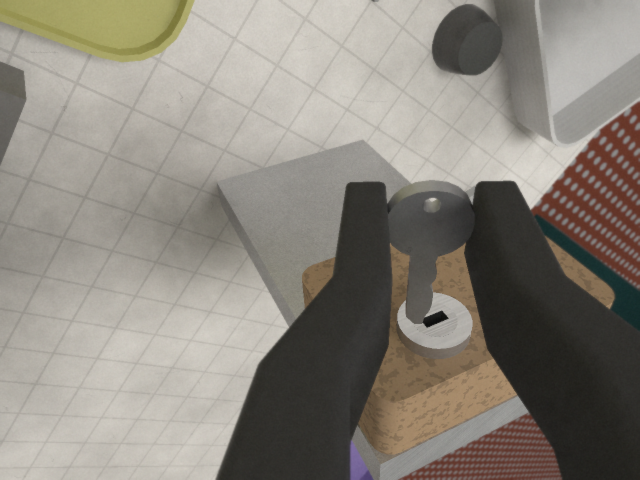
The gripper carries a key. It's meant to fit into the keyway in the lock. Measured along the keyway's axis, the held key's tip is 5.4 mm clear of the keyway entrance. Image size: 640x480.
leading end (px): [417, 320]
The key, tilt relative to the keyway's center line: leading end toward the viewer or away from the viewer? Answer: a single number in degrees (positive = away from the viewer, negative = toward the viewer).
1.9
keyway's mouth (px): [434, 319]
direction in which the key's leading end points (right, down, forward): [0.05, 0.74, 0.67]
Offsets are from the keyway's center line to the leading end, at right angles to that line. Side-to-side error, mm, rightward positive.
-4.5 mm
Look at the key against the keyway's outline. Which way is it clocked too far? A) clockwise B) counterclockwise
A
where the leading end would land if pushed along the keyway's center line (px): [416, 333]
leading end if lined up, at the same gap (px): [436, 306]
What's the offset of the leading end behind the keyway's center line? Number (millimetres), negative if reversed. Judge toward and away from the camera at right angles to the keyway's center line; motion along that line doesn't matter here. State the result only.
-6.0
